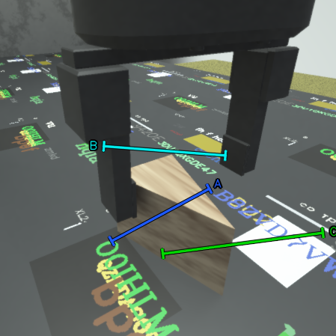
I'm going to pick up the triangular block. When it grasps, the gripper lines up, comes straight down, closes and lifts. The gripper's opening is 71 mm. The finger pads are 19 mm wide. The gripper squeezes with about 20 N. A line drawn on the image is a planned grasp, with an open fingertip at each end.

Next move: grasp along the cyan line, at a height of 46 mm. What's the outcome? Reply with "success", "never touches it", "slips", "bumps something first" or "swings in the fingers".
never touches it
